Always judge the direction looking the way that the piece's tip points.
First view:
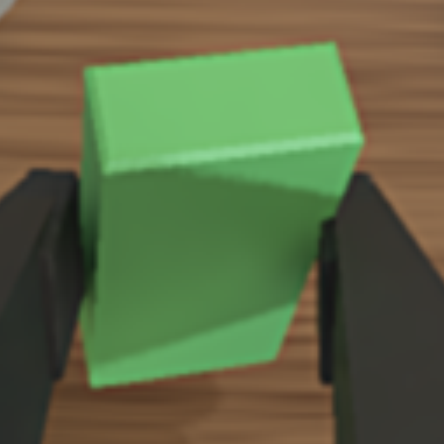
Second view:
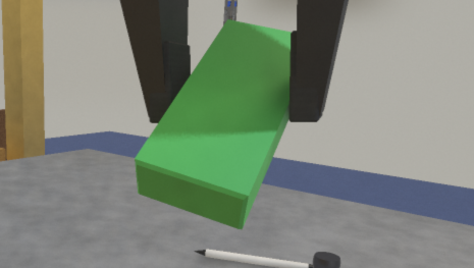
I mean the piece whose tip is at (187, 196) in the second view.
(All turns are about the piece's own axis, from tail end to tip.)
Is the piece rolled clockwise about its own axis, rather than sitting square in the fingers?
no
